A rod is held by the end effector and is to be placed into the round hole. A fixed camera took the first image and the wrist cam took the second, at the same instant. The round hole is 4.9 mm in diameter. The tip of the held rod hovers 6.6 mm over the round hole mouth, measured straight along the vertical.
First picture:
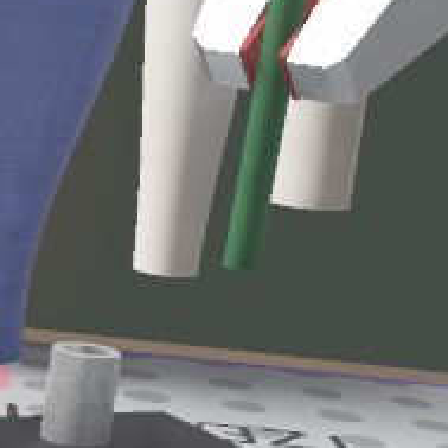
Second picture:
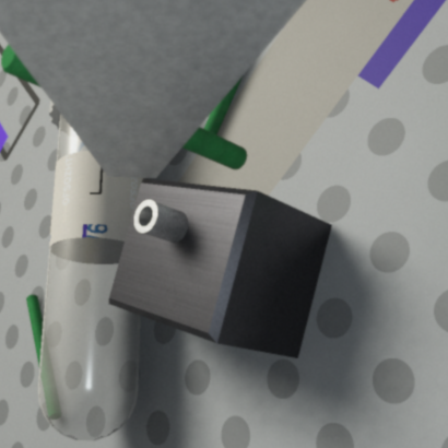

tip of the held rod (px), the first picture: (239, 272)
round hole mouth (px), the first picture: (86, 350)
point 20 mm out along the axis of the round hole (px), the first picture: (110, 169)
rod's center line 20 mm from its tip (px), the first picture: (268, 113)
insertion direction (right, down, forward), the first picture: [-0.14, 0.98, 0.10]
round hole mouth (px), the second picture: (145, 216)
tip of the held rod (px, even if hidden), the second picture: (239, 159)
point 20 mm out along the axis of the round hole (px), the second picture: (73, 191)
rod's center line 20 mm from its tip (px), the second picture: (162, 124)
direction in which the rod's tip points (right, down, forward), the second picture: [0.70, 0.21, 0.68]
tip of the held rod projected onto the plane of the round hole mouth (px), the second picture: (261, 169)
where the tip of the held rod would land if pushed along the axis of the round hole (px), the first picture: (232, 324)

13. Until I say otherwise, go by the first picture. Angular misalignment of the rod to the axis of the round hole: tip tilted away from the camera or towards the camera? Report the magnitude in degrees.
1 deg away

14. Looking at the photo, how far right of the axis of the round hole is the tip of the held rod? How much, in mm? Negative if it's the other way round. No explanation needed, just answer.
+16.4

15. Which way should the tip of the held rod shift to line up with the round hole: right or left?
left

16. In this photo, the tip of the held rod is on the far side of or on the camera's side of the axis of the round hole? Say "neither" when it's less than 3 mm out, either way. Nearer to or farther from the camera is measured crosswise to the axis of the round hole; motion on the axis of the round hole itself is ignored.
far side

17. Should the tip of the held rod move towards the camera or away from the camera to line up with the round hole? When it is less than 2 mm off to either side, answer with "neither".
towards

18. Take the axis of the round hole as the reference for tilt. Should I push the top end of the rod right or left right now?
Left

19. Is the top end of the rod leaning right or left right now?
Right
